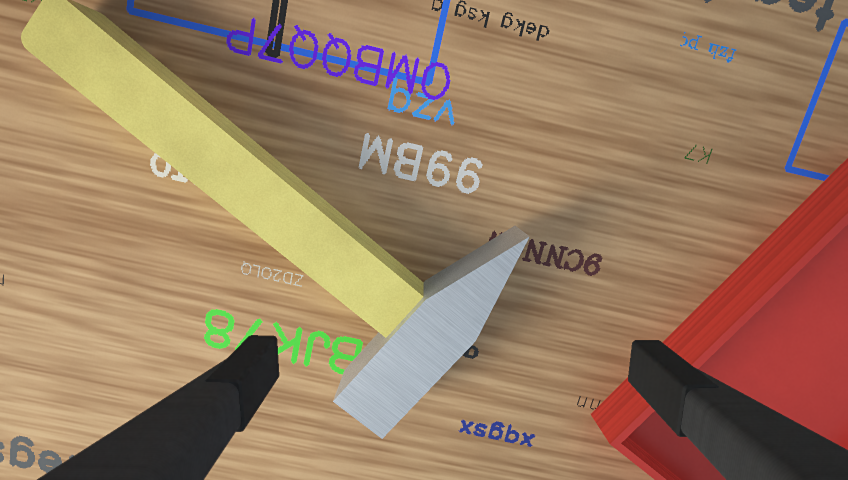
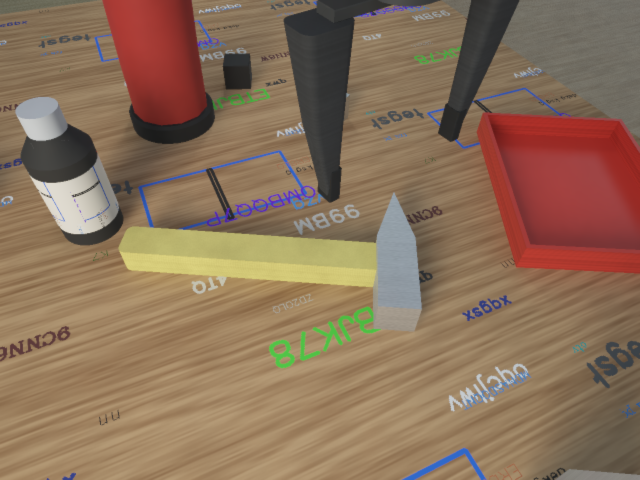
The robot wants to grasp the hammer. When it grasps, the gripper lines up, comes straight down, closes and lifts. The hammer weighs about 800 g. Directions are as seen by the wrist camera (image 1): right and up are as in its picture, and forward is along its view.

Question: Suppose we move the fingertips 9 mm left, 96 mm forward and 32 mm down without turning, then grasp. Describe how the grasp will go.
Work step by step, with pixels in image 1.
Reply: Open fingertips: [324, 368] and [525, 370]
Their height above the table: 11 mm
Way in: clear.
The fingers overlap it by 20 mm from their tips.
Width at the pads: 40 mm
Once gripped, the pads press on it about 20° from head-on.
Weight: about 800 g
Center of mass: [405, 321], 30 mm horizontally from the middle of where it's gripped
That's more twist than the pads can resist.
Answer: It swings in the fingers, since they grip too far from its center of mass.

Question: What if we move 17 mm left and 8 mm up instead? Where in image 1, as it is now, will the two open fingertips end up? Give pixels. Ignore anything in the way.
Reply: [224, 330] and [574, 334]

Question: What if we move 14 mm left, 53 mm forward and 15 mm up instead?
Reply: [288, 287] and [535, 290]

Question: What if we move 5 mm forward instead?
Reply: [284, 352] and [621, 356]

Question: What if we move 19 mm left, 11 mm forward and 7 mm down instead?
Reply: [232, 369] and [554, 373]

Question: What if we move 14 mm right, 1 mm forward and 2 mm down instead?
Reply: [324, 362] and [672, 366]

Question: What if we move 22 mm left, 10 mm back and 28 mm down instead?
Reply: [186, 468] and [567, 472]

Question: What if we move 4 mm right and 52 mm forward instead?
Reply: [329, 322] and [578, 325]

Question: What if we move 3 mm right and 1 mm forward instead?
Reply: [291, 355] and [638, 359]
